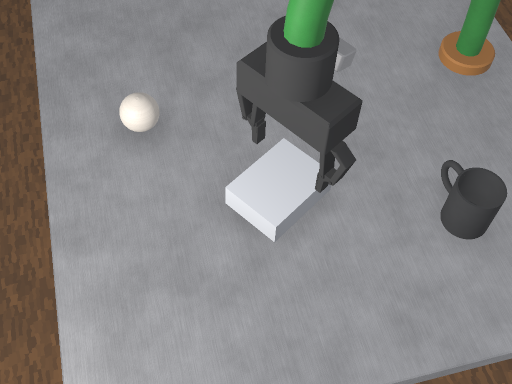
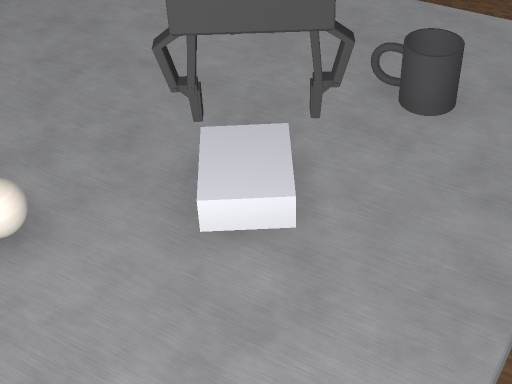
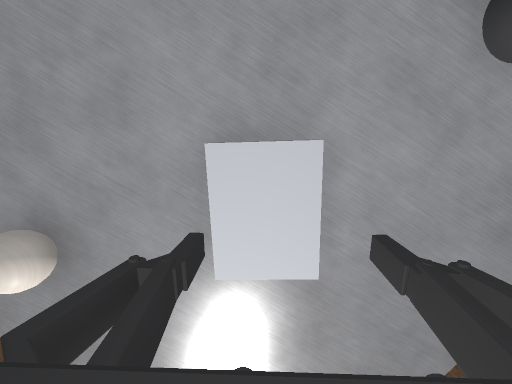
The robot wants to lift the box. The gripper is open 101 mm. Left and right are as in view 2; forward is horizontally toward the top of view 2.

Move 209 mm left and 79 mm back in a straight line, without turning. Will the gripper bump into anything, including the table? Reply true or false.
false
